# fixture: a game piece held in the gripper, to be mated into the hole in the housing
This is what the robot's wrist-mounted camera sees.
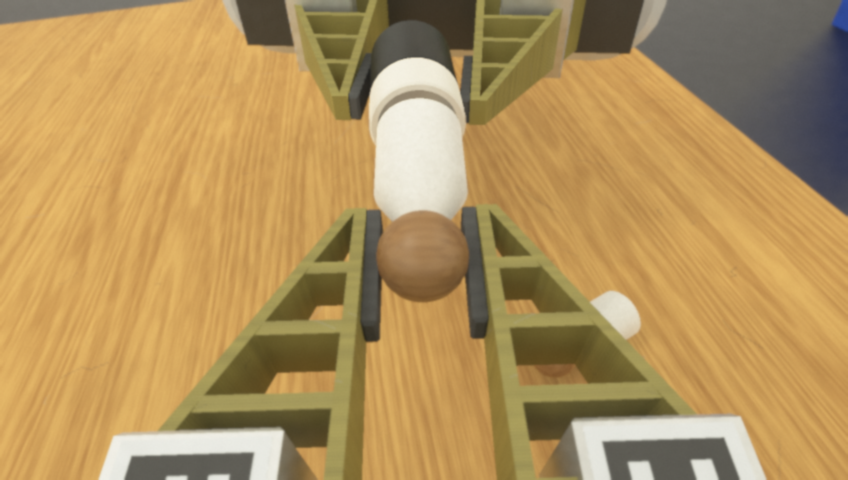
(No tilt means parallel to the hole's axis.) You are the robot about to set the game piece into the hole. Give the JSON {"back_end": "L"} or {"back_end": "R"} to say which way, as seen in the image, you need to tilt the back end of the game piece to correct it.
{"back_end": "R"}
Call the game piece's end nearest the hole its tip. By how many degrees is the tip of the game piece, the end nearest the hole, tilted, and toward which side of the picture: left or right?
3° to the right
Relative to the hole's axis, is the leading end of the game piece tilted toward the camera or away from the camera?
toward
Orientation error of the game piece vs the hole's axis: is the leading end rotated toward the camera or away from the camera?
toward
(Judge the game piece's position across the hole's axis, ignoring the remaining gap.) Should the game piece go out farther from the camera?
Yes
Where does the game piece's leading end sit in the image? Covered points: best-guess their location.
(419, 131)
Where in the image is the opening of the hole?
(417, 127)
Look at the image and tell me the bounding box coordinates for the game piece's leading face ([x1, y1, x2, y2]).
[380, 99, 457, 160]
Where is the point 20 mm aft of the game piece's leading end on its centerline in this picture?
(421, 216)
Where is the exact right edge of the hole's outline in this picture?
(458, 123)
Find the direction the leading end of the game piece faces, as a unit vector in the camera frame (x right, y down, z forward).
[-0.03, -0.78, 0.62]
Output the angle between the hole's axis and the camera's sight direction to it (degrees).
32
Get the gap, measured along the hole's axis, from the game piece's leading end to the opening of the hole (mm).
5.4
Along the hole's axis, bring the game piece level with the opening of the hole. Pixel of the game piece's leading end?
(417, 115)
